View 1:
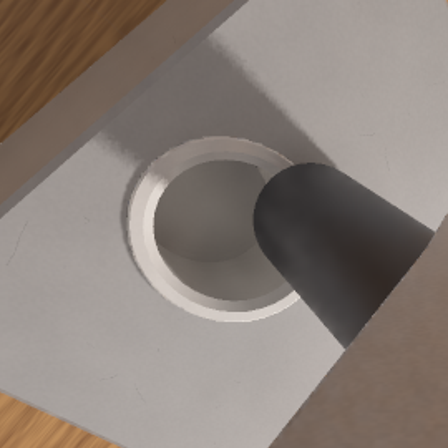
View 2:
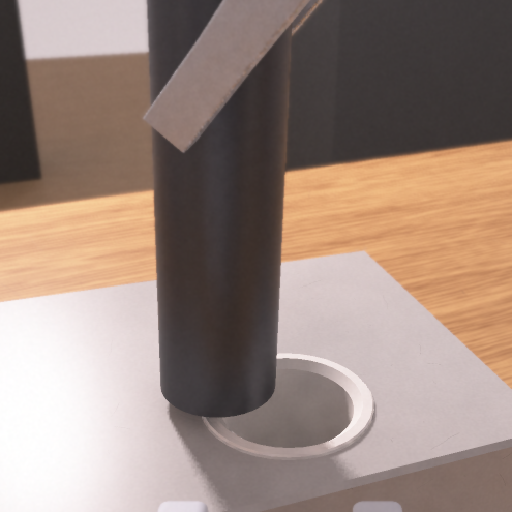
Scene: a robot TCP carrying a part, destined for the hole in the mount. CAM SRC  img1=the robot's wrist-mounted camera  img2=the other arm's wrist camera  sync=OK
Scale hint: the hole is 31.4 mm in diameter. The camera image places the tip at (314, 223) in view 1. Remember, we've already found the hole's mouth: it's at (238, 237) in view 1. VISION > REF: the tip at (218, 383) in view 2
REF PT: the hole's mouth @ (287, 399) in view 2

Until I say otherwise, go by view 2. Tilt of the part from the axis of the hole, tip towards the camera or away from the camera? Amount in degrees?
towards, 1°

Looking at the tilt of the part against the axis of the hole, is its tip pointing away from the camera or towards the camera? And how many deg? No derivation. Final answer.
towards, 1°

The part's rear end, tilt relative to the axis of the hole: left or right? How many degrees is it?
right, 1°

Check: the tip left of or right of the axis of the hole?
left

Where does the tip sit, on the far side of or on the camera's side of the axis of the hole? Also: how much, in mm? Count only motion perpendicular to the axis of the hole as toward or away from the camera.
far side, 3.4 mm

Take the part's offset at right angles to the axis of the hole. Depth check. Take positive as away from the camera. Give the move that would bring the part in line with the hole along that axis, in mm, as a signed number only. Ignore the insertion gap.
-3.4
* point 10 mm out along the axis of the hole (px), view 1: (251, 251)
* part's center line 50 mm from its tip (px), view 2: (219, 180)
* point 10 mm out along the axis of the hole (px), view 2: (288, 363)
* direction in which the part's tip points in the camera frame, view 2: [-0.06, 0.88, 0.46]
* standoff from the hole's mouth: 2.3 mm
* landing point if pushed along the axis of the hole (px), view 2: (218, 391)
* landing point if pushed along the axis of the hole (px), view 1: (311, 221)

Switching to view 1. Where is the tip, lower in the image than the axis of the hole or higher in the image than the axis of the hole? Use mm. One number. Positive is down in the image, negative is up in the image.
-0.2

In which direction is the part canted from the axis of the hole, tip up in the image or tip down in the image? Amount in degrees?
up, 1°

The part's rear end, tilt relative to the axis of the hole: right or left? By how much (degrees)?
left, 1°
